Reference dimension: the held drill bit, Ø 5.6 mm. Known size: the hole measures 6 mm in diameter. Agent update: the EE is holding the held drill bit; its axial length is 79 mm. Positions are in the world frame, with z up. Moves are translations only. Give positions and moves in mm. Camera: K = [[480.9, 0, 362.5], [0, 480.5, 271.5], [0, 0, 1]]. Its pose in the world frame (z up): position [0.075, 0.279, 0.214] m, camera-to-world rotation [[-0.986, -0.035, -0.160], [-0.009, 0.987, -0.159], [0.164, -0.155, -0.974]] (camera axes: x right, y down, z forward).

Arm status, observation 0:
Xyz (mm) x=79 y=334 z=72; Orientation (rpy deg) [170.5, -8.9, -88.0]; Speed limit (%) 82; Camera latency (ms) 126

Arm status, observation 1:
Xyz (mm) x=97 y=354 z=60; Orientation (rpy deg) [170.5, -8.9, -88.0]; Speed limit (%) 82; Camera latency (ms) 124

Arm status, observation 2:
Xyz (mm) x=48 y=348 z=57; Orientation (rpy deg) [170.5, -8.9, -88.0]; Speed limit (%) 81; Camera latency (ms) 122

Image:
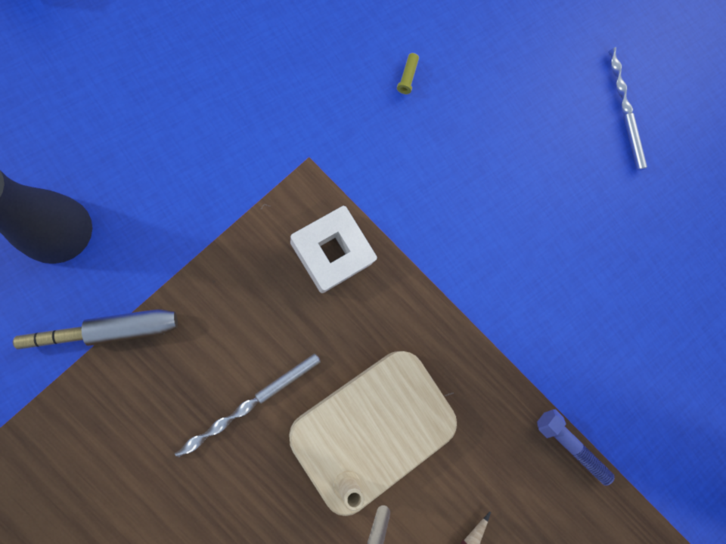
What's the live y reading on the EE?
348 mm
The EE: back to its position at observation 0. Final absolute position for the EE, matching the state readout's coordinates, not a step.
x=79 y=334 z=72
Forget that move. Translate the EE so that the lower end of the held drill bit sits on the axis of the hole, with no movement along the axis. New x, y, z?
x=60 y=345 z=57
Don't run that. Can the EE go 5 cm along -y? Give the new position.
x=48 y=298 z=57
